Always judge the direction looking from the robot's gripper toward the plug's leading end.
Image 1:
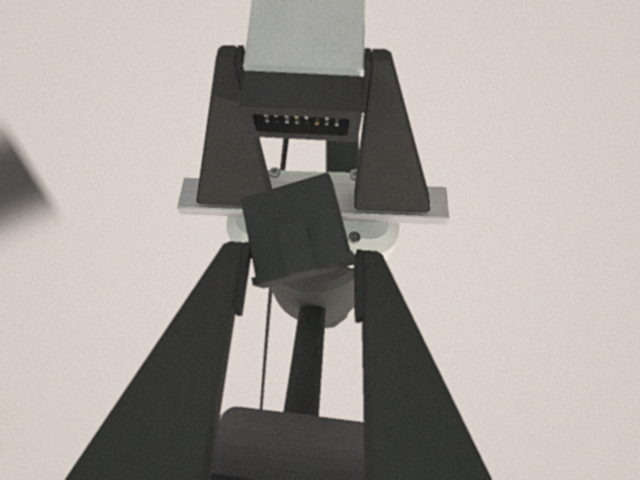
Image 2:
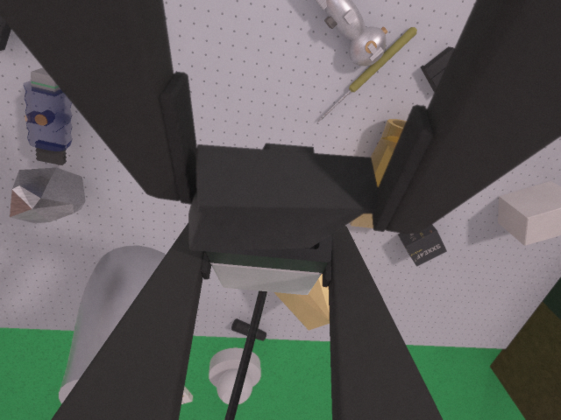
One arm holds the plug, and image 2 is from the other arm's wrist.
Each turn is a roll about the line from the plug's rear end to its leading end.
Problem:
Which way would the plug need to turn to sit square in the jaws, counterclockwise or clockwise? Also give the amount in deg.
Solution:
Clockwise, 15 degrees
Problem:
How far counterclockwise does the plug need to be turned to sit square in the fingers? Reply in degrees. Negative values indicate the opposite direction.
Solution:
-15
